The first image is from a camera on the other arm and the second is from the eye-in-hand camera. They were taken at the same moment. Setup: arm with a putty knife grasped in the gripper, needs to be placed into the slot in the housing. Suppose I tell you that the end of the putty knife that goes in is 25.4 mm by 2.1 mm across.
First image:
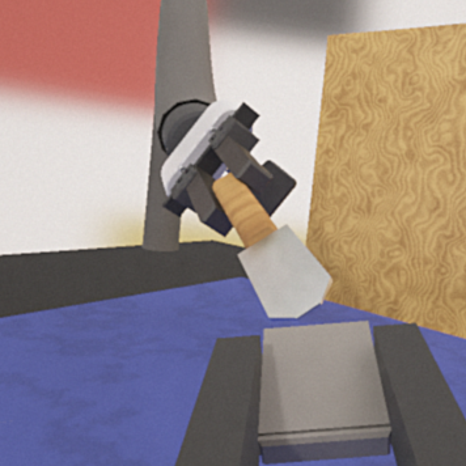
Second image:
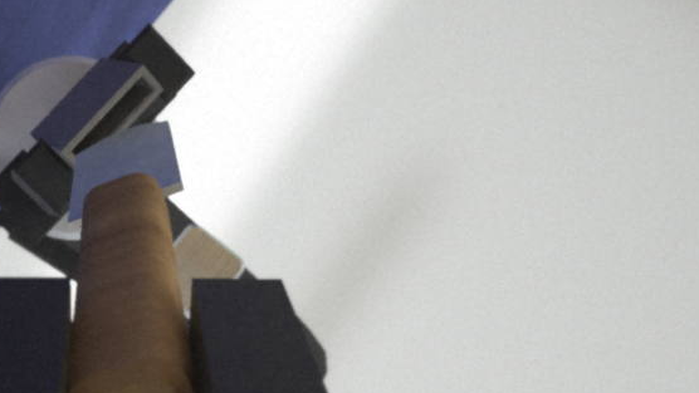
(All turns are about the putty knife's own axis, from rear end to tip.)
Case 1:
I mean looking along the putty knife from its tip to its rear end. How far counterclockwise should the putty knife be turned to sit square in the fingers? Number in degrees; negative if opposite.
+22
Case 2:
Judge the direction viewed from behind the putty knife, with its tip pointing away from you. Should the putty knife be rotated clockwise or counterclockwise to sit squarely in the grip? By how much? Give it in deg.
clockwise, 22°
